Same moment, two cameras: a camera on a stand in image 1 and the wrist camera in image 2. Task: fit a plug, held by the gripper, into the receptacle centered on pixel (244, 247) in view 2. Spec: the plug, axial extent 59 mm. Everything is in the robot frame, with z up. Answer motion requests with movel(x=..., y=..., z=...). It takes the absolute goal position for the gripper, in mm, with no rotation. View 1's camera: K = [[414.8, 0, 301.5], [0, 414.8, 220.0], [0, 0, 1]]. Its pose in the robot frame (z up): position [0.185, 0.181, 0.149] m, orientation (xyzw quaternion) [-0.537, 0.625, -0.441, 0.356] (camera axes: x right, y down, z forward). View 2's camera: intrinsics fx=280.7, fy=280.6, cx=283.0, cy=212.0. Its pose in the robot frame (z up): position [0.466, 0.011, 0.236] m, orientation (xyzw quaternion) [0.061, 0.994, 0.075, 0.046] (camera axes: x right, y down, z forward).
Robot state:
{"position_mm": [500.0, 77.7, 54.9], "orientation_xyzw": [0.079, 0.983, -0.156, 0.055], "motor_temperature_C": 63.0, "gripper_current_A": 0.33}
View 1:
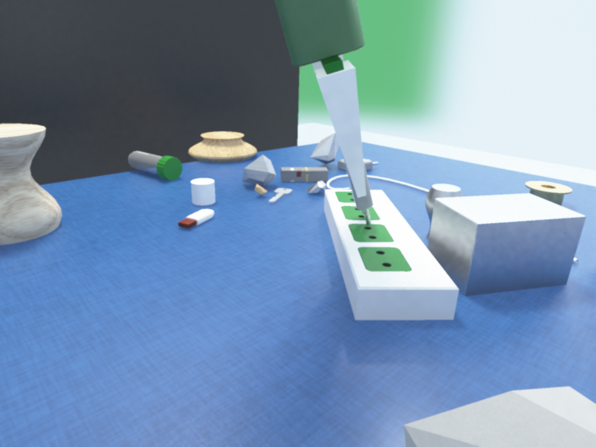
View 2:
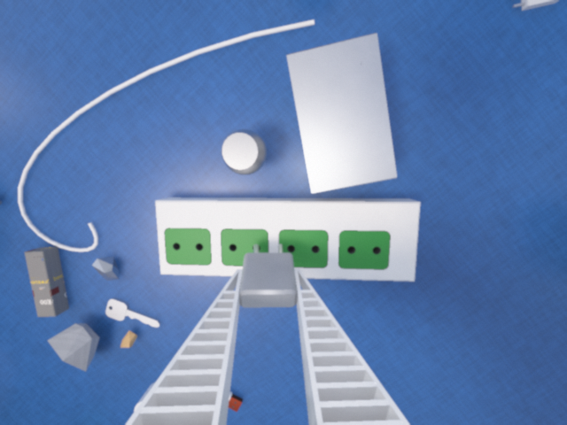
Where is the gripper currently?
[500.0, 77.7, 54.9]
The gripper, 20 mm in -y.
movel(x=500.0, y=57.7, z=54.9)
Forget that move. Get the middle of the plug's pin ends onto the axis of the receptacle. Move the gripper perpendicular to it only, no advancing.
movel(x=519.6, y=77.7, z=54.9)
